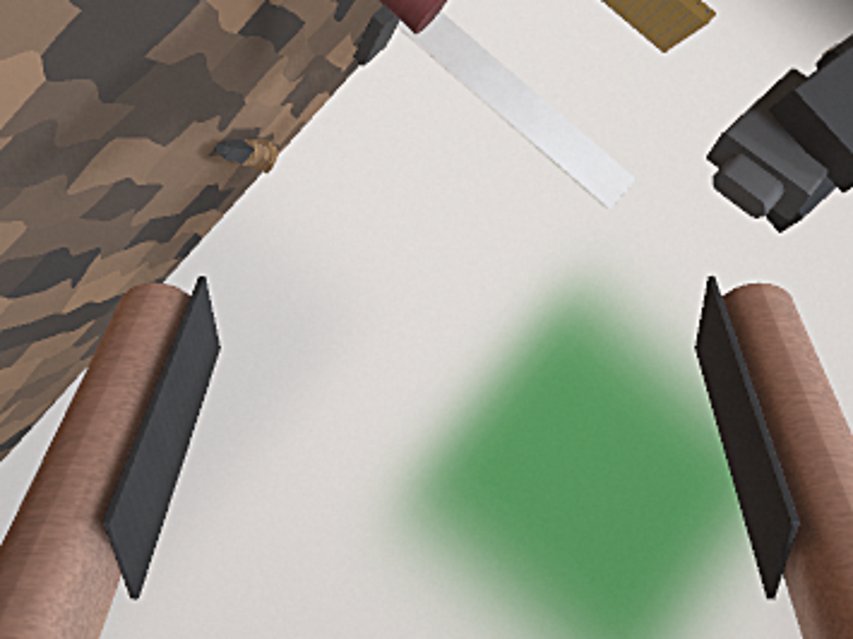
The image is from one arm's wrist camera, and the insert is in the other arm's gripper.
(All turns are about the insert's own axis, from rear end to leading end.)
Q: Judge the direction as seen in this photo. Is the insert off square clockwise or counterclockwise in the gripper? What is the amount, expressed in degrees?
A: counterclockwise, 13 degrees

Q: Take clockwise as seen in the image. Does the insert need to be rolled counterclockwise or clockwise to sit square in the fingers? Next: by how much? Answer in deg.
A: clockwise, 13 degrees

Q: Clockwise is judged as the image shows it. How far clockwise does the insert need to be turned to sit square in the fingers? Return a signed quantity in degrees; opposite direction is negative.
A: 13

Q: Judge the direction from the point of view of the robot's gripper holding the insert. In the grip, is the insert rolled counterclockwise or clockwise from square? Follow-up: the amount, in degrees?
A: clockwise, 13 degrees
